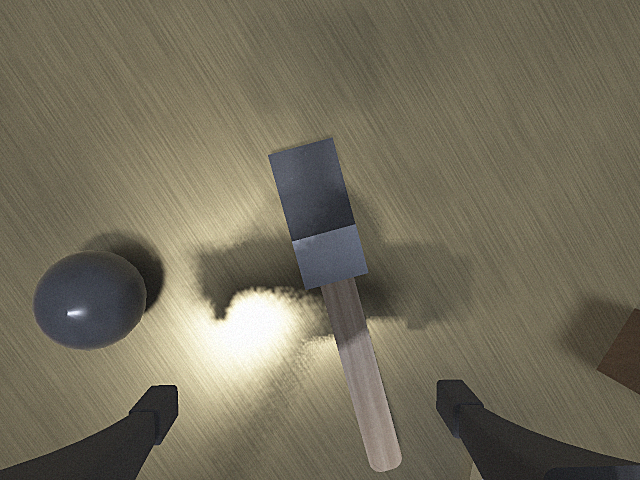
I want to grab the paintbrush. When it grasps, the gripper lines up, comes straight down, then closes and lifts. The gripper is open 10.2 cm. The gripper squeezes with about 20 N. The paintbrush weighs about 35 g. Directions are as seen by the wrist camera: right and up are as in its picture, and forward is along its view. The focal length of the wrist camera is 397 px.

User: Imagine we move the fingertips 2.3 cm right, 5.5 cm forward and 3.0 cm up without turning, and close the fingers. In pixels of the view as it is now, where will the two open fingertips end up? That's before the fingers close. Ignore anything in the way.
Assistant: (259, 302) and (449, 299)

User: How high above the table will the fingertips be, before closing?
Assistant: 0.6 cm

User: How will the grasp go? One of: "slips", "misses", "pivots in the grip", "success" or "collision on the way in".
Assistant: success

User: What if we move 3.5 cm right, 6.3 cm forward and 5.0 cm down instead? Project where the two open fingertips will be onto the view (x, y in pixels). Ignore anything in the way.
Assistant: (283, 444) and (465, 440)

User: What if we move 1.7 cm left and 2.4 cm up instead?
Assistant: (135, 338) and (393, 334)
